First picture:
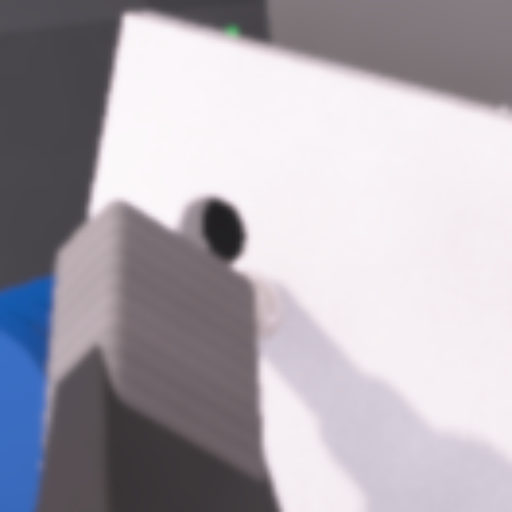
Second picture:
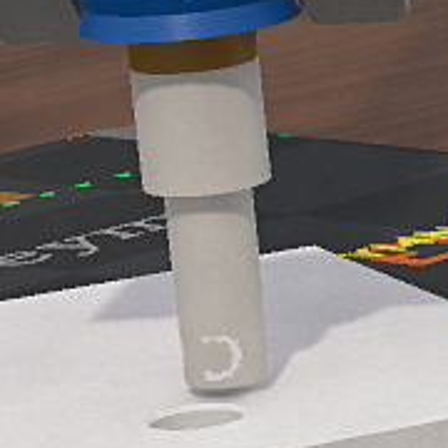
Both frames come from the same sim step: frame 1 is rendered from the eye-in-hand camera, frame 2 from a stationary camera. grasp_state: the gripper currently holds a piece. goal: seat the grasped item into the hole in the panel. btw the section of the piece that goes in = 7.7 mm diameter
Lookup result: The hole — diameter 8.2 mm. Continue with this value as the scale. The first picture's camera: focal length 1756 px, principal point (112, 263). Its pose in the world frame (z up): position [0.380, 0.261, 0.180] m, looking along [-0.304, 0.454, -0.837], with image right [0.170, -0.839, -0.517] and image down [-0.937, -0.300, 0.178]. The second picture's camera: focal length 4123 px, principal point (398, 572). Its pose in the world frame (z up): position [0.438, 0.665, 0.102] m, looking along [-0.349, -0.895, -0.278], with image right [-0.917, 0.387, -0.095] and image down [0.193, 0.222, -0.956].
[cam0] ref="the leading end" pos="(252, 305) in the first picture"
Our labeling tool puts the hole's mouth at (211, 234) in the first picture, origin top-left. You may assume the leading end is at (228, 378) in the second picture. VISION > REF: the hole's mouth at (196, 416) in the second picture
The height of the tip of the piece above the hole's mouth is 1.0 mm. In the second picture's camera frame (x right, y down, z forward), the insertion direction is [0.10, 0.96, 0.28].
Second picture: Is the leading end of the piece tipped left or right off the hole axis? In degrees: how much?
0 deg
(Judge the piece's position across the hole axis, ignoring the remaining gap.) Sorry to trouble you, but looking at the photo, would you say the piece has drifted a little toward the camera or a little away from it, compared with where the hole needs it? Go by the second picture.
away
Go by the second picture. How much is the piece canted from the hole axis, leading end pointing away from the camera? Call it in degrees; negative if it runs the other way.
+1
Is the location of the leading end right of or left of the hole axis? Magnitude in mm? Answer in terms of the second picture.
Right, 3.1 mm
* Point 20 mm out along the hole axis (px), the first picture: (114, 268)
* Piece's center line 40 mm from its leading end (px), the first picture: (40, 395)
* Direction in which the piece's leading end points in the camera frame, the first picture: [0.52, -0.17, 0.83]
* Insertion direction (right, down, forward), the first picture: [0.52, -0.18, 0.84]
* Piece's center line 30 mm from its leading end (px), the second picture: (191, 40)
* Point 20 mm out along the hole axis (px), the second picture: (170, 187)
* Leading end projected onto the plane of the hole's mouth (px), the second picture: (229, 390)
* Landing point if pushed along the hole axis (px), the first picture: (257, 303)
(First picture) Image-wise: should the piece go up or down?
Up
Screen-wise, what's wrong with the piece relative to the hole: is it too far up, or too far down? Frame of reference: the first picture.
It's too far down on the screen.
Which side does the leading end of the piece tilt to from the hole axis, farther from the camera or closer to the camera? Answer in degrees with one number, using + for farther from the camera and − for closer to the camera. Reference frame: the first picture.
0
